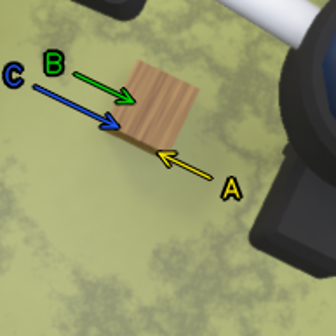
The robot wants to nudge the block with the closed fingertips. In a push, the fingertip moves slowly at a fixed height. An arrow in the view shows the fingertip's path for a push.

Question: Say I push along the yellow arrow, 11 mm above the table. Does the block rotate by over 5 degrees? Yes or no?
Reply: Yes
